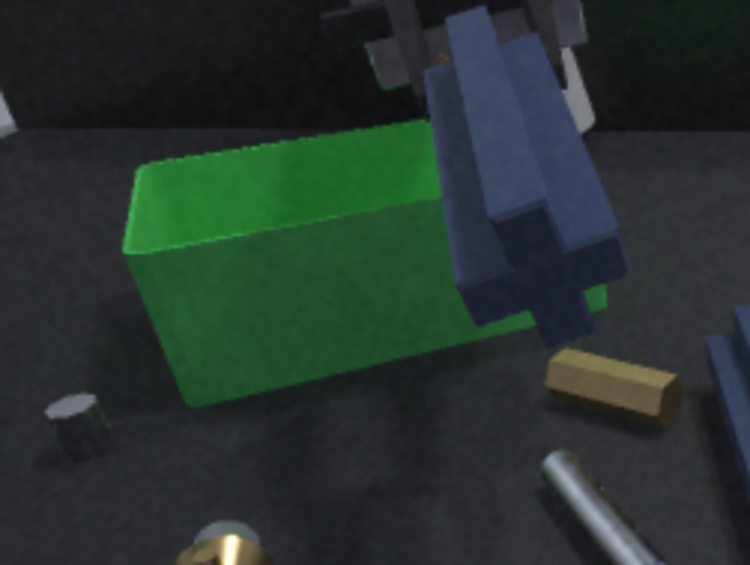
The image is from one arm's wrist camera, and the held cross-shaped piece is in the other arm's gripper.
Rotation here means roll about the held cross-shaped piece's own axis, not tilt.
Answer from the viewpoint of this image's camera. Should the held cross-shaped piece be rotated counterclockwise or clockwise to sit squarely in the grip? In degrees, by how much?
6° clockwise

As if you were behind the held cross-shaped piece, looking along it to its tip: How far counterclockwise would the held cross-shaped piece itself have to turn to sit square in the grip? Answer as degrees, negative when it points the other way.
6

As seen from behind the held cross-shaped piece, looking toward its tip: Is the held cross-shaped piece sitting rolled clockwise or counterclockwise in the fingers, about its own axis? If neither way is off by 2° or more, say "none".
Clockwise
